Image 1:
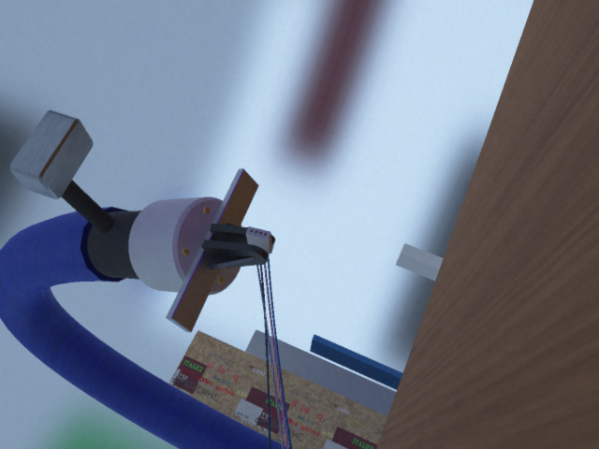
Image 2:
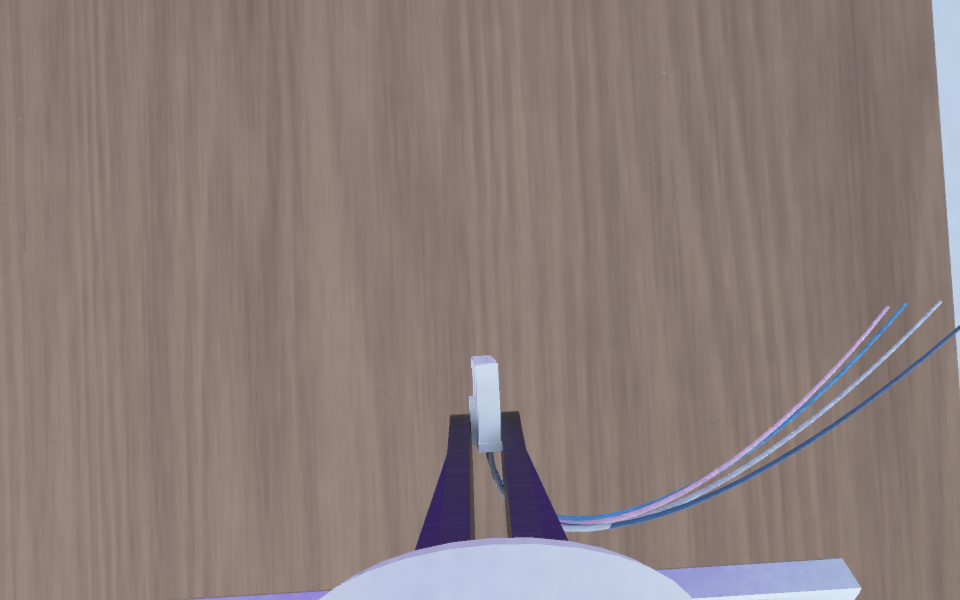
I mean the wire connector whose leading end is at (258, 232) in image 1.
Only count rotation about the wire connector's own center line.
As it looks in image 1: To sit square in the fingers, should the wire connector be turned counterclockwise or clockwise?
Clockwise
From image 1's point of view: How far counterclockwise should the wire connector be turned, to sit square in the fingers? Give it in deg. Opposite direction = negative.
-4
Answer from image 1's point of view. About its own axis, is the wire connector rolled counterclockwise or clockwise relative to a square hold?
Counterclockwise
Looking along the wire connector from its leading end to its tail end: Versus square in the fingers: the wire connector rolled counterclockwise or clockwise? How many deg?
4° counterclockwise
